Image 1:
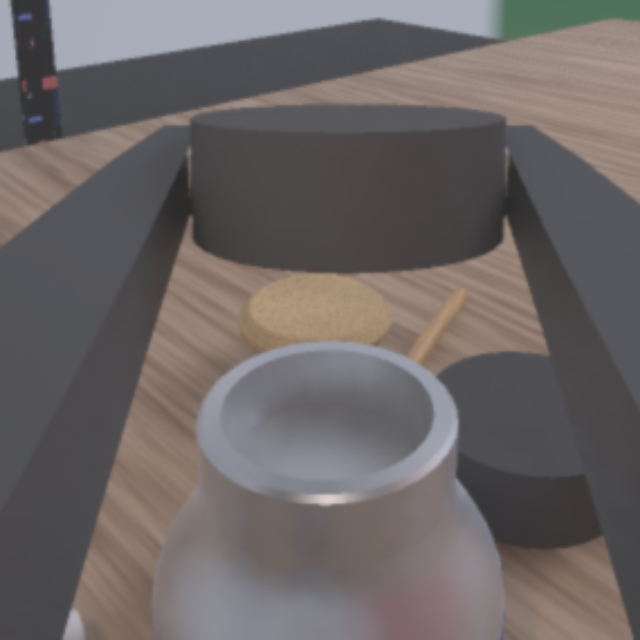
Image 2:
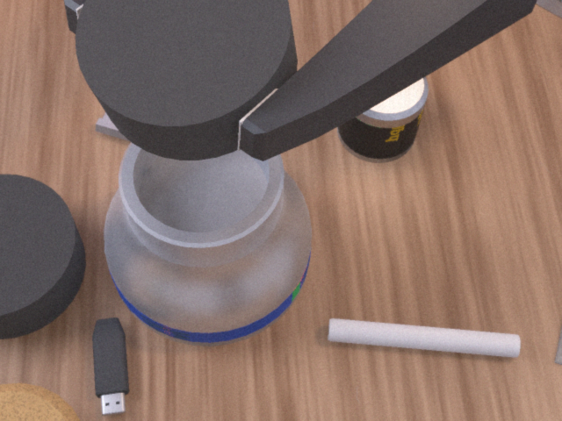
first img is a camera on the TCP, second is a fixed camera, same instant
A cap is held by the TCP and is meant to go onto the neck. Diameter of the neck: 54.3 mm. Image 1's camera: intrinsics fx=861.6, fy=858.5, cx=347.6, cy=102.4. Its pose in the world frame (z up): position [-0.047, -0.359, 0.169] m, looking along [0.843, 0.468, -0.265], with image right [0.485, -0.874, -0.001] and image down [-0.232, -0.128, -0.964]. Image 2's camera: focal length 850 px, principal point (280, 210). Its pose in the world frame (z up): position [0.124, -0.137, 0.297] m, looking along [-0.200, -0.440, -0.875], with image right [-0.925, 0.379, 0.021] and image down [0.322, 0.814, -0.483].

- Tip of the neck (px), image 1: (327, 407)
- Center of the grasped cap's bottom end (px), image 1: (348, 232)
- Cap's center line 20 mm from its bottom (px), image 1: (347, 126)
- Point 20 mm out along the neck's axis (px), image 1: (326, 321)
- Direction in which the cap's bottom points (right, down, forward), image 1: [0.00, 1.00, 0.08]
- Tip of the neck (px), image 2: (201, 172)
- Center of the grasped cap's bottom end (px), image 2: (197, 69)
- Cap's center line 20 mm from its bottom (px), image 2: (183, 31)
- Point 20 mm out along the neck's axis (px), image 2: (197, 138)
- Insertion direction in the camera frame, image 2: [-0.02, 0.48, 0.88]
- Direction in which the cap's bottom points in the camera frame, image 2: [0.10, 0.34, 0.93]
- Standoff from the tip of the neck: 43.0 mm
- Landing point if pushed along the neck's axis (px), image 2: (206, 150)
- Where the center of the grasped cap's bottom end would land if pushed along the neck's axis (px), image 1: (348, 429)
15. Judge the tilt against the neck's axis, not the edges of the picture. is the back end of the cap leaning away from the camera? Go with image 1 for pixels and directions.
yes
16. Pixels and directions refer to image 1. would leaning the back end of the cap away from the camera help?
no
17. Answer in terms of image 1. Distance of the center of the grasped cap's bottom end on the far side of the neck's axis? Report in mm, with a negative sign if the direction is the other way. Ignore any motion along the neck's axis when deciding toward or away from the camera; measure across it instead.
-7.4
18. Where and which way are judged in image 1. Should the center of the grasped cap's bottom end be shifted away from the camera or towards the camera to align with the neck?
Away
